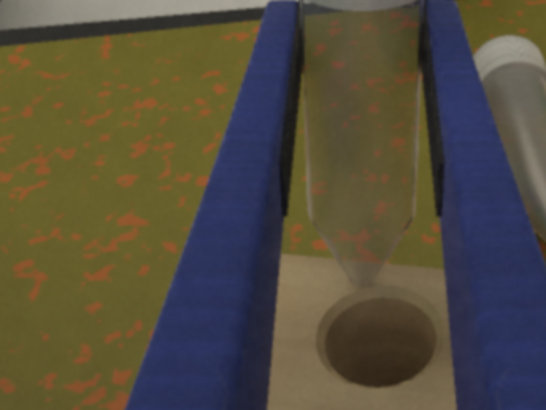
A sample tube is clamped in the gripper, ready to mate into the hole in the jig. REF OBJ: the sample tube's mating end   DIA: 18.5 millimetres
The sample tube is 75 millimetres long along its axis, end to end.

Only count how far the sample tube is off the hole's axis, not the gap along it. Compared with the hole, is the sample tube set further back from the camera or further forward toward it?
Further back

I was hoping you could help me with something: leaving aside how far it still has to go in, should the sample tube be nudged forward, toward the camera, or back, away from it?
forward

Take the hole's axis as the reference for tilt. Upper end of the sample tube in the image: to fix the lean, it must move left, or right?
left

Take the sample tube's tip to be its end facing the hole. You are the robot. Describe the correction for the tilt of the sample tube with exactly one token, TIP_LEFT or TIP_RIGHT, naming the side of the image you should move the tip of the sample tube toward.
TIP_RIGHT

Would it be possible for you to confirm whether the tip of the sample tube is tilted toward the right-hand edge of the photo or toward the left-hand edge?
It is tilted toward the left-hand edge.

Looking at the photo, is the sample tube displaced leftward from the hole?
Yes
